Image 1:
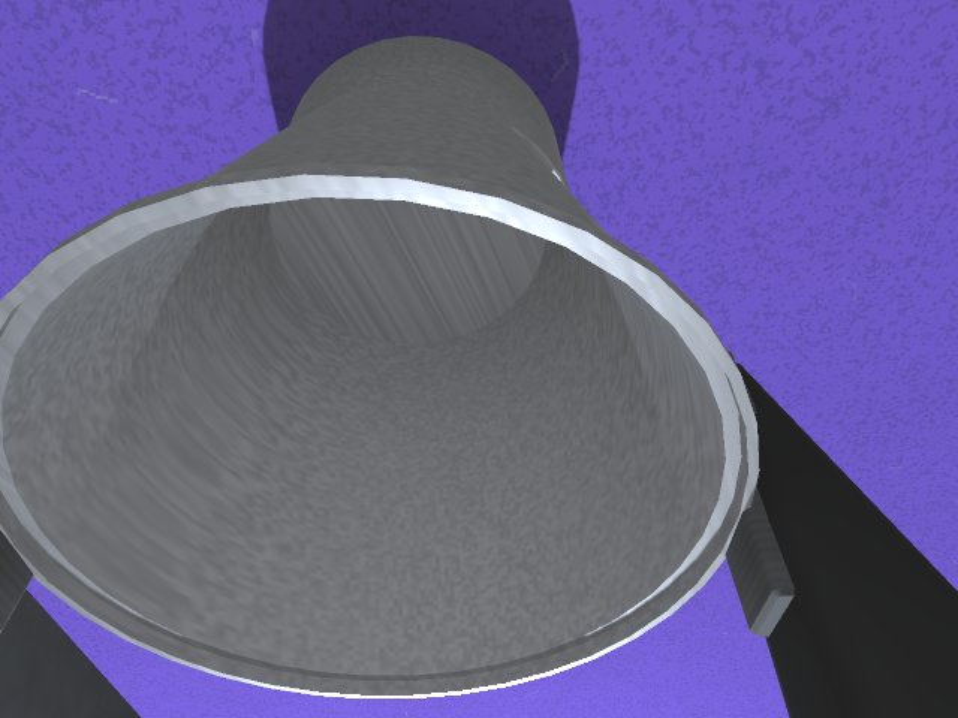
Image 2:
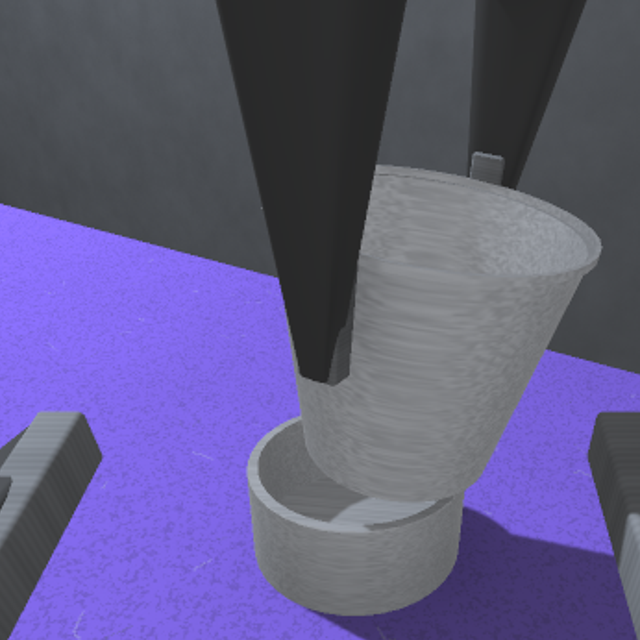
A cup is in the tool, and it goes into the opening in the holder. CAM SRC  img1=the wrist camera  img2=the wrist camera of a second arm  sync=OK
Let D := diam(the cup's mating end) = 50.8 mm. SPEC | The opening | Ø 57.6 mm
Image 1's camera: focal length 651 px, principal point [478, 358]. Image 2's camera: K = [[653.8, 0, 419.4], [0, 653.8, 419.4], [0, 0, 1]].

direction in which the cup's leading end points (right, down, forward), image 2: [-0.15, 0.82, 0.55]
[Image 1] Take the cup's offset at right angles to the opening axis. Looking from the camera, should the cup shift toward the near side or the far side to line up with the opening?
Far side
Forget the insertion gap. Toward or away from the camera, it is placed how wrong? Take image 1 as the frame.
Too much toward the camera
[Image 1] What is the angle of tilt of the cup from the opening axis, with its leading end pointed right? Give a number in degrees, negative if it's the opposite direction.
1
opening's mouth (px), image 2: [358, 460]
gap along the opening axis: 9.8 mm
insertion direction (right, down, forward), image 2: [-0.05, 0.85, 0.52]
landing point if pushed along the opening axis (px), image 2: [396, 470]
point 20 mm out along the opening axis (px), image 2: [359, 400]
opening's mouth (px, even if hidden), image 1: [420, 253]
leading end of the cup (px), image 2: [397, 441]
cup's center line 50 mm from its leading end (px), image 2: [424, 271]
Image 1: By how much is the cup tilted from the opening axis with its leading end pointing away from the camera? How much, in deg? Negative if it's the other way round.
6
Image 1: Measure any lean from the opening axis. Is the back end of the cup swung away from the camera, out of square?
No
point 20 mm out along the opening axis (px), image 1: [417, 318]
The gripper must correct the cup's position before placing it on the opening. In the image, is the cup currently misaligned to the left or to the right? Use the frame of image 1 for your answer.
To the left
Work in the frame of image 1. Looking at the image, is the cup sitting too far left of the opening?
Yes
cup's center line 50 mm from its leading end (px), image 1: [389, 429]
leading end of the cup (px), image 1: [410, 231]
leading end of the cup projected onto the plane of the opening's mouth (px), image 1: [412, 202]
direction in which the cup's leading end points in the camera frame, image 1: [-0.03, -0.63, 0.78]
